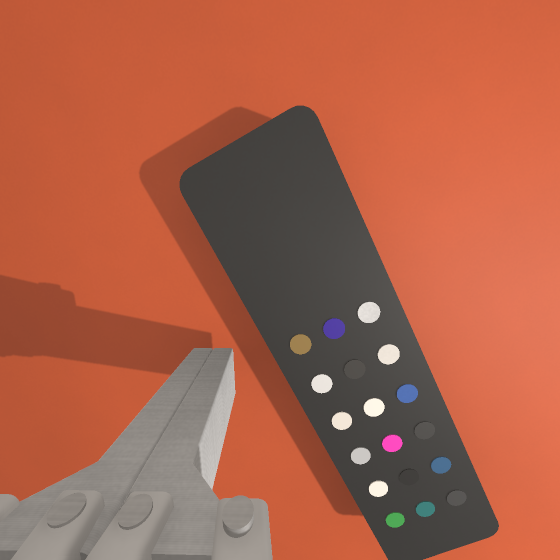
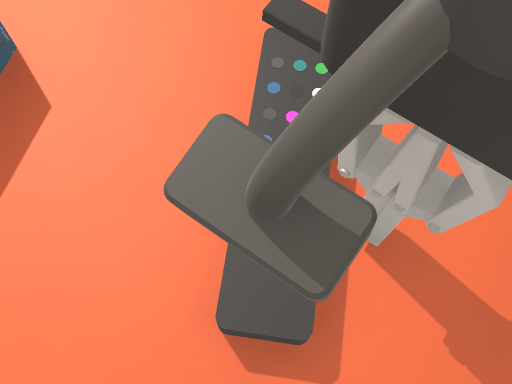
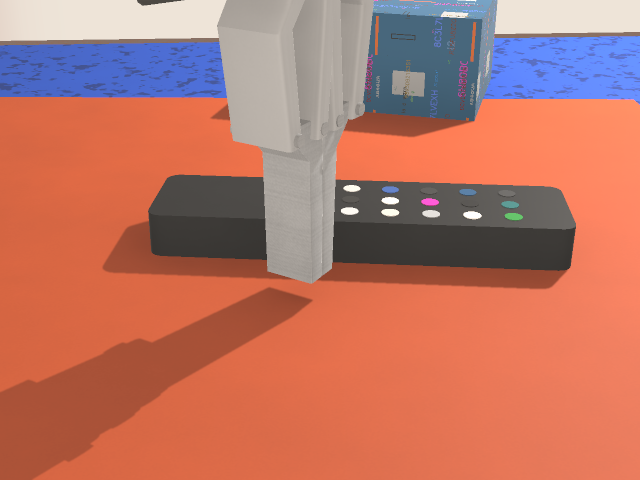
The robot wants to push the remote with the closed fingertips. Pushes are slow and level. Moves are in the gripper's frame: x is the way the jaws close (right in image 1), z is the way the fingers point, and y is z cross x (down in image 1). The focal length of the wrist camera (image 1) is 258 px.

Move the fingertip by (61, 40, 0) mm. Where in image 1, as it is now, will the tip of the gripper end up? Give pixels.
(371, 462)

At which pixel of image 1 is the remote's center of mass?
(352, 364)

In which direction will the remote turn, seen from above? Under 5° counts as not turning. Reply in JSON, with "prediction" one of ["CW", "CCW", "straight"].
{"prediction": "CCW"}

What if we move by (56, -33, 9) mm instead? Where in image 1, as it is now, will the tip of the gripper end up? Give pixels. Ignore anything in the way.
(364, 278)

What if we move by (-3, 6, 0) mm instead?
(207, 385)

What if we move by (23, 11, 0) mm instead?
(276, 399)
